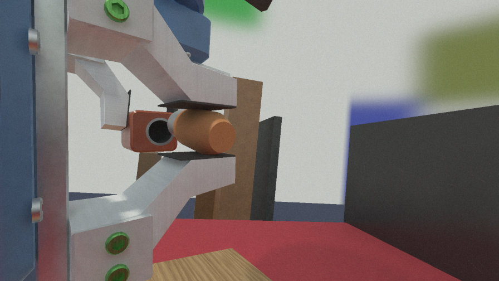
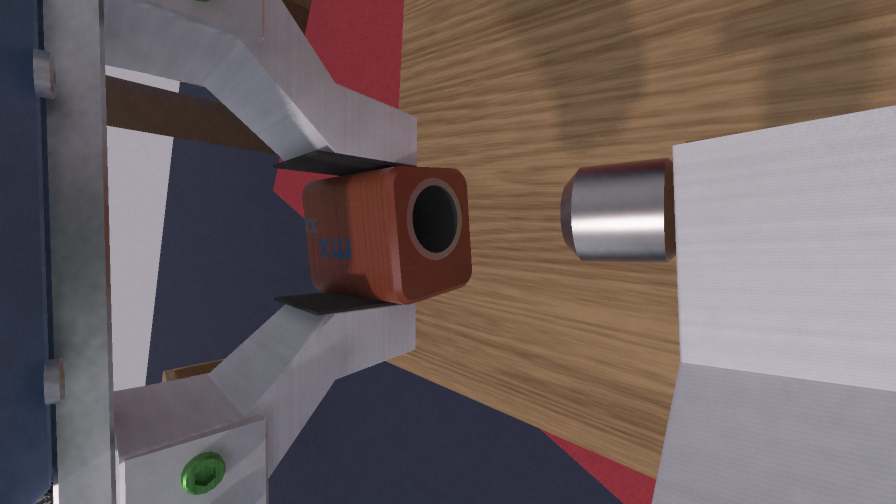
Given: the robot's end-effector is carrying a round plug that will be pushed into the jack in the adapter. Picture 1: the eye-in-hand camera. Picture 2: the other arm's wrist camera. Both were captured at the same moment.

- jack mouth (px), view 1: (160, 131)
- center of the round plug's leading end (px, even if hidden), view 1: (179, 123)
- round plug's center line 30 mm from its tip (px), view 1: (210, 133)
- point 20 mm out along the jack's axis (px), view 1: (173, 132)
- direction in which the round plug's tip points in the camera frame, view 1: [-0.62, -0.18, 0.76]
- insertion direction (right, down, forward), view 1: [-0.63, -0.04, 0.78]
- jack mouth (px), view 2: (436, 219)
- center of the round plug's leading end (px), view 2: (569, 215)
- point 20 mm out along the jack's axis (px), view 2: (527, 215)
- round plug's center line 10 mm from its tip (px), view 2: (649, 211)
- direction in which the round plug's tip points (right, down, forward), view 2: [-0.84, 0.00, 0.54]
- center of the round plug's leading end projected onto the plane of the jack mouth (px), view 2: (421, 220)
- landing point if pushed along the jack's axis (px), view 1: (160, 124)
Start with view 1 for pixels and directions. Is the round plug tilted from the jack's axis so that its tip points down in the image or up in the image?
up
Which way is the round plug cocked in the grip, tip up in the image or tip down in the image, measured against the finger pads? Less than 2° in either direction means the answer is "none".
up
